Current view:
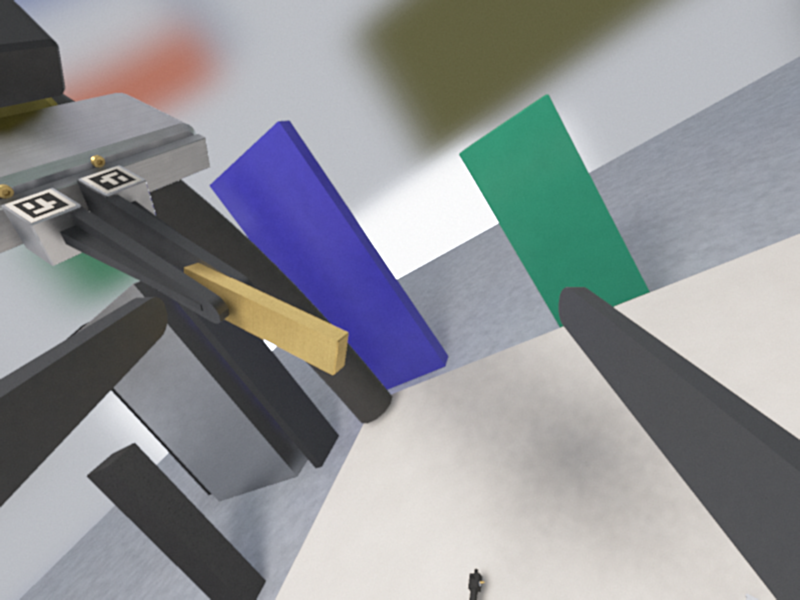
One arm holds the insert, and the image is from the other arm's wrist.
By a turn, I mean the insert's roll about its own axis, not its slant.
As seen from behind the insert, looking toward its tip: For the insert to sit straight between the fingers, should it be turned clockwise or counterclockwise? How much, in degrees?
clockwise, 14°
